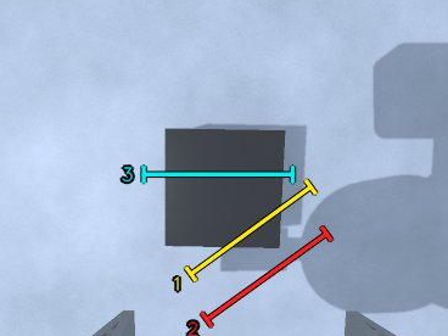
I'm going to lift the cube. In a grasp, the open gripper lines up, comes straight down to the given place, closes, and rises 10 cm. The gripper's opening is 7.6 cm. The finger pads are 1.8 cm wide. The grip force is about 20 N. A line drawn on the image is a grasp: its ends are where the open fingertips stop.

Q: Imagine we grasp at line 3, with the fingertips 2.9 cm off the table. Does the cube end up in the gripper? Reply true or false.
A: true
